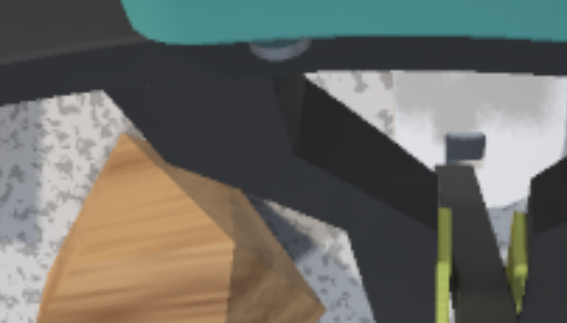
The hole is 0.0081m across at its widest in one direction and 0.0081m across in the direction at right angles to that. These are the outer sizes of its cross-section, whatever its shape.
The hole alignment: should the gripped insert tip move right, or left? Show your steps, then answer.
Leading end at (453, 182), hole at (465, 150)
Gap along the axis ≈ 21.8 mm
Pushed straight in, it lands at (452, 145)
Its miss has a component of 12.6 px left
Scale that way ≈ 5.05 px/mm
Offset = 12.6 / 5.05 = 2.5 mm
So: Right

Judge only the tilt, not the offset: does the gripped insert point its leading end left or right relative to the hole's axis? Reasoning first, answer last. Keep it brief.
Leading end at (453, 182)
30 mm back along its center line: (470, 252)
If it were straight, that would be at (453, 252)
The difference has a component of 16.7 px right
At about 6.82 px/mm, that's 16.7 / 6.82 = 2.4 mm
Its rear end leans asin(2.4 / 30) = 5° that way, so its leading end points left
So: Left
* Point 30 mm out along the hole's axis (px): (468, 204)
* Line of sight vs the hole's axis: 18°
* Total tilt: 5°
